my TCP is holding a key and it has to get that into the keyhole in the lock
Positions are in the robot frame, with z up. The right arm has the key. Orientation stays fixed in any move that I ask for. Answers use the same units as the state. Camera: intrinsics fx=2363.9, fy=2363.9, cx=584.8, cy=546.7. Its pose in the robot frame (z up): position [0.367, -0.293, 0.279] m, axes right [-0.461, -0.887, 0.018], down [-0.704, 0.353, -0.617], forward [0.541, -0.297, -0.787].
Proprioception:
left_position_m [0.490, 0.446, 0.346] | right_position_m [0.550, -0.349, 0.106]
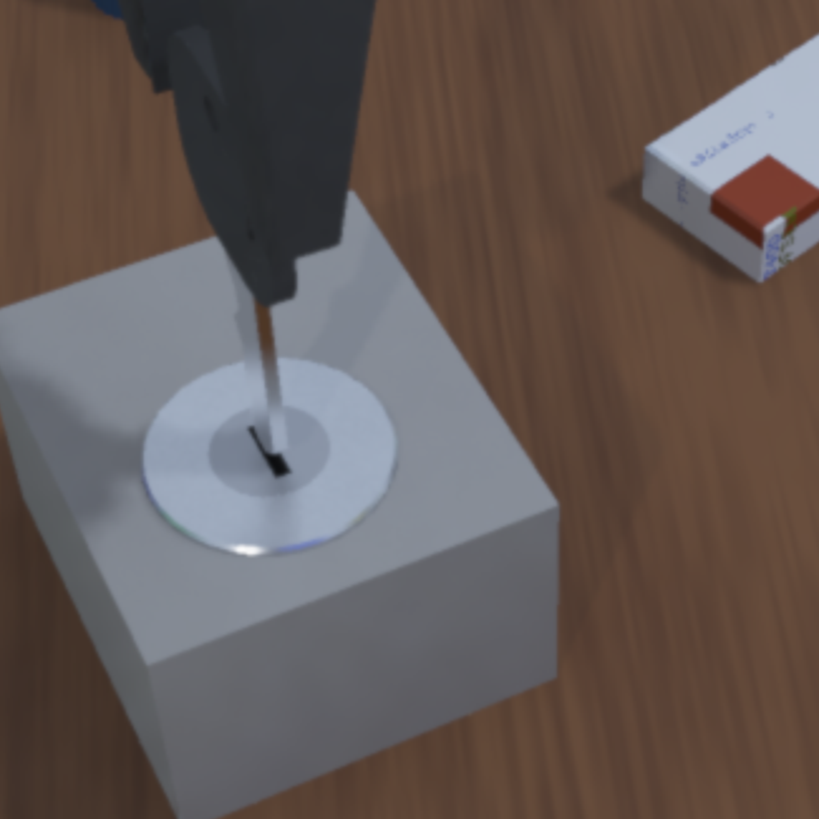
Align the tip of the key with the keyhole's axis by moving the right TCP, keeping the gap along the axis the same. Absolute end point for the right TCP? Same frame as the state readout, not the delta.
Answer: [0.550, -0.349, 0.106]
